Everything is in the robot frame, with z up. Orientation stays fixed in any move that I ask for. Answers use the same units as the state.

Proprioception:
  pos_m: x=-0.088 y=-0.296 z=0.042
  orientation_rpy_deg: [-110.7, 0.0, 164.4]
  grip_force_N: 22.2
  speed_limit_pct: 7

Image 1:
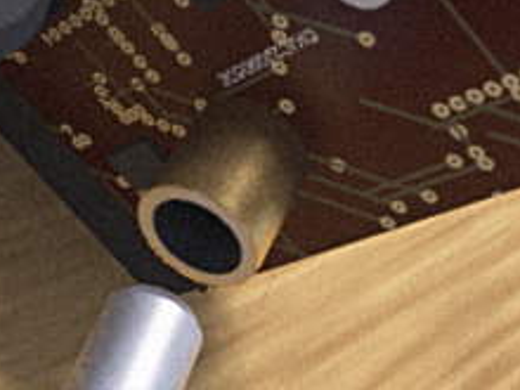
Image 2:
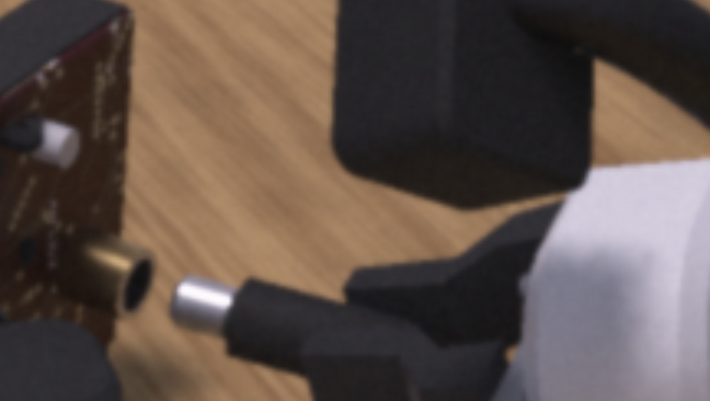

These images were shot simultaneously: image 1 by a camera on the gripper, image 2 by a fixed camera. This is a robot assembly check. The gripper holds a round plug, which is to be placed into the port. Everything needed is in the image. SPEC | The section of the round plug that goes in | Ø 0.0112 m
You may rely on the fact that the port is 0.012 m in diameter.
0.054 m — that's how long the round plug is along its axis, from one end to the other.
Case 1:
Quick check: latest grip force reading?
22.2 N

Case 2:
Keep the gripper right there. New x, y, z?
x=-0.088 y=-0.296 z=0.042
